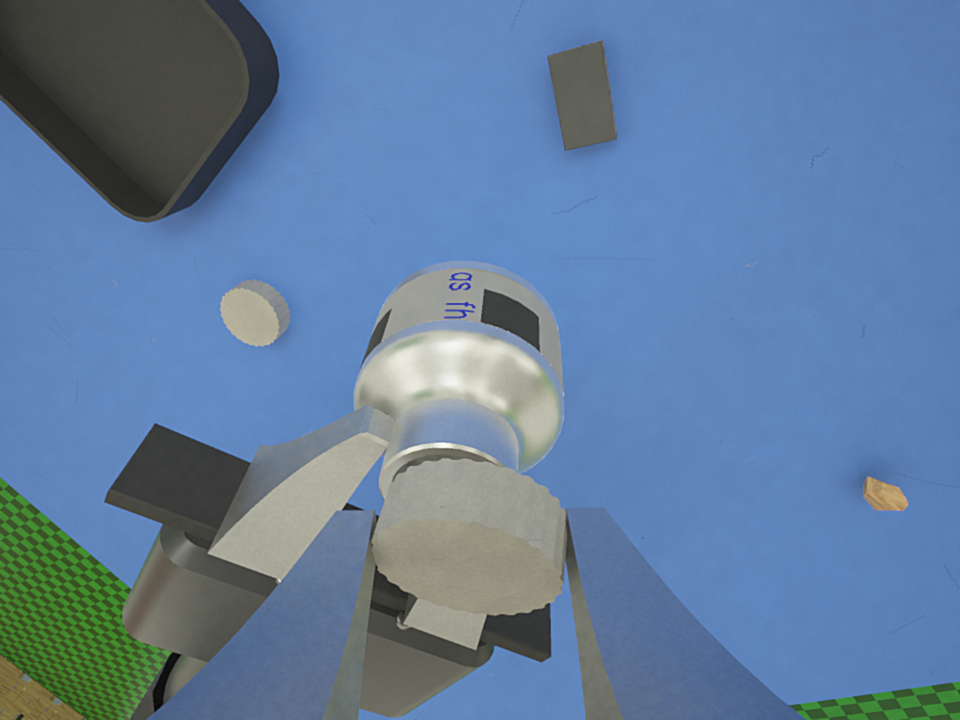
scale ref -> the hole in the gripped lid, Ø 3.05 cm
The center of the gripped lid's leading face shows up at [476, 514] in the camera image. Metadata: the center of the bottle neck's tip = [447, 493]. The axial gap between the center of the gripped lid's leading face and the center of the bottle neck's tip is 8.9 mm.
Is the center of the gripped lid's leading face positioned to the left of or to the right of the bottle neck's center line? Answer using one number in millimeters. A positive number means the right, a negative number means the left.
6.2
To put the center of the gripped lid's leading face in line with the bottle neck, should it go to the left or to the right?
Left
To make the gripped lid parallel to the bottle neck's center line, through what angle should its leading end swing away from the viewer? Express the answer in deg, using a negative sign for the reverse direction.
6
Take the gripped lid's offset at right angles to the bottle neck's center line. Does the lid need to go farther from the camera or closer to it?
Farther from the camera, by 6.0 mm.
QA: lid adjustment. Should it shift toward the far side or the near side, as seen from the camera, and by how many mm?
Far side, 6.0 mm
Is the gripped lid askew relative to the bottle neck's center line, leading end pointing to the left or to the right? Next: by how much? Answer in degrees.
6° right
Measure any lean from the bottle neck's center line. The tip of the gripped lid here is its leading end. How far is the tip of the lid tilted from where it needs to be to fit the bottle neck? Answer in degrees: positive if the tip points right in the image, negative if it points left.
+6°
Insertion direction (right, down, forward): [0.06, -0.63, 0.78]
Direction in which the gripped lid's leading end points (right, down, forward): [0.17, -0.69, 0.71]
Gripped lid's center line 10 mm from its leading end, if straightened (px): [472, 560]
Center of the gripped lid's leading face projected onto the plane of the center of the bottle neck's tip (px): [479, 478]
